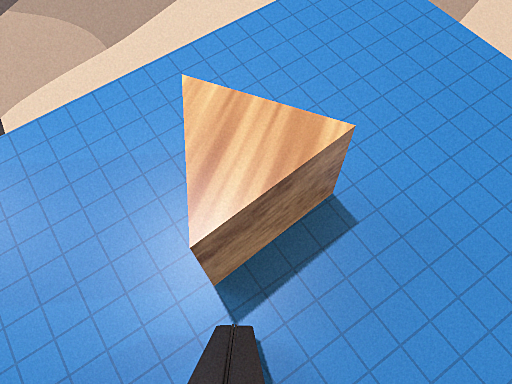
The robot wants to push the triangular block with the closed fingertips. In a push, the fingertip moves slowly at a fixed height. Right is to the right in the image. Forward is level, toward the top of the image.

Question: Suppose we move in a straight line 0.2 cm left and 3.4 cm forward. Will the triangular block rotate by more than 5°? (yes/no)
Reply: yes
